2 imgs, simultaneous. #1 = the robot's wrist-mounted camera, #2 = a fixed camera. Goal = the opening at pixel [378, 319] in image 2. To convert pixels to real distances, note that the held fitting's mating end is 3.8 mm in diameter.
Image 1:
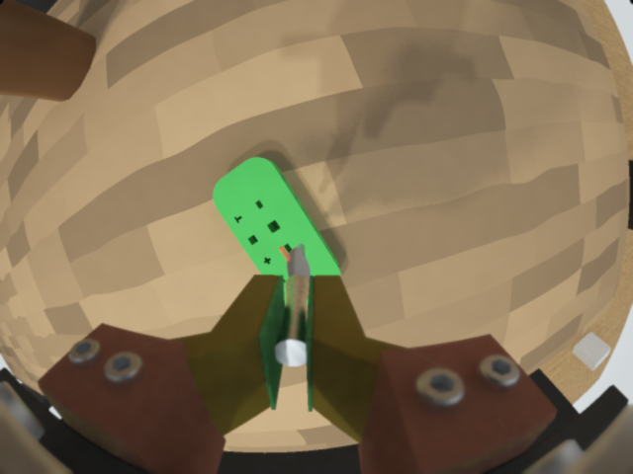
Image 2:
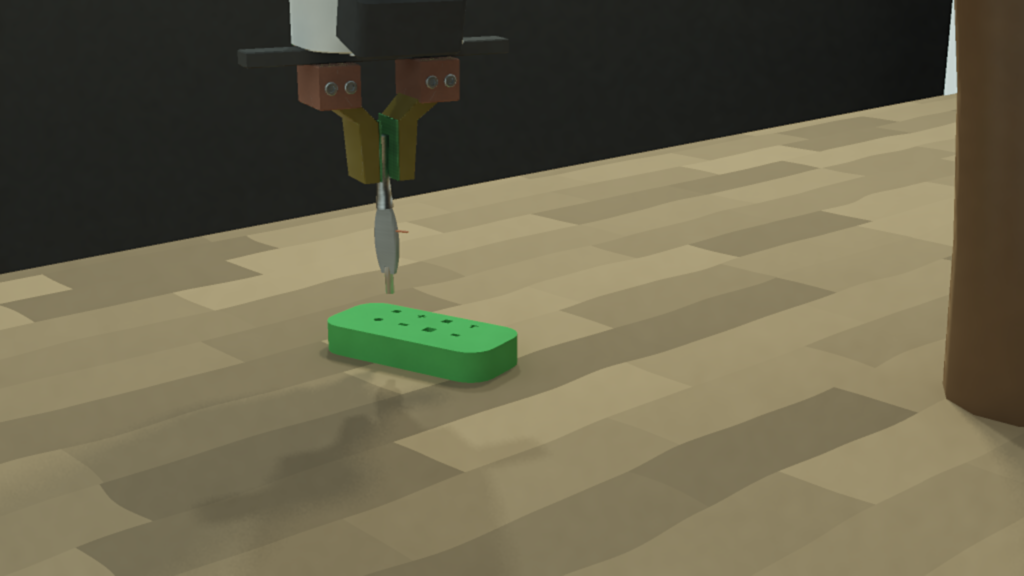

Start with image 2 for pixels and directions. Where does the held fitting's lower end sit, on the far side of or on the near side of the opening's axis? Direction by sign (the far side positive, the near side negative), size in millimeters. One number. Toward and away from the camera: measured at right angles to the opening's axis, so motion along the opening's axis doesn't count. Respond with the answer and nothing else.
-16.2
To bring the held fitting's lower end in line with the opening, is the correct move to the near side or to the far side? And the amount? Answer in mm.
16.2 mm to the far side
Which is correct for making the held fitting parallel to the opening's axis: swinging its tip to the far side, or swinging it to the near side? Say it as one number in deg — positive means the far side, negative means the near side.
0.6
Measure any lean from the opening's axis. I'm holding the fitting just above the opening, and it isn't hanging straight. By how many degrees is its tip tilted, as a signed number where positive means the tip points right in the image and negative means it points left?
2.1°
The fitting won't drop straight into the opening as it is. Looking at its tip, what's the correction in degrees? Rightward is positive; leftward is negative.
-2.1°
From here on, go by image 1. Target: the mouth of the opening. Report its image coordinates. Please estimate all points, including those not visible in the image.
(302, 268)
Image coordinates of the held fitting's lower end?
(301, 247)
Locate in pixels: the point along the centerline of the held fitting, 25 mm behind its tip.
(299, 269)
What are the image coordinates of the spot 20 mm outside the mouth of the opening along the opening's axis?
(299, 285)
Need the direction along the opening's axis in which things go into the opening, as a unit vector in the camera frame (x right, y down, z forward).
[0.00, -0.25, 0.97]
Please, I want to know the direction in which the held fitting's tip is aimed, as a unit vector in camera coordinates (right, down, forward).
[-0.03, -0.27, 0.96]
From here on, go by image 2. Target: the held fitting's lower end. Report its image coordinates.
(390, 293)
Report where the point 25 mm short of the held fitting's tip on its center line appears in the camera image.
(386, 235)
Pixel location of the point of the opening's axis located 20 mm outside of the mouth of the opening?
(377, 275)
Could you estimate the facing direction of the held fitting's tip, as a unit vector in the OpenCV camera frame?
[0.04, 0.96, 0.28]
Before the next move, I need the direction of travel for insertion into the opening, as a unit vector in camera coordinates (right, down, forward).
[0.00, 0.96, 0.29]
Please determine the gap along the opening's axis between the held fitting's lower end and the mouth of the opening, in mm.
16.8
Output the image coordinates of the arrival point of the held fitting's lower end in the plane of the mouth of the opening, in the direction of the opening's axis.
(391, 330)
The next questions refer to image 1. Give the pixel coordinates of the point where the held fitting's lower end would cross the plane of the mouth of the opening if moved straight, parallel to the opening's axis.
(303, 237)
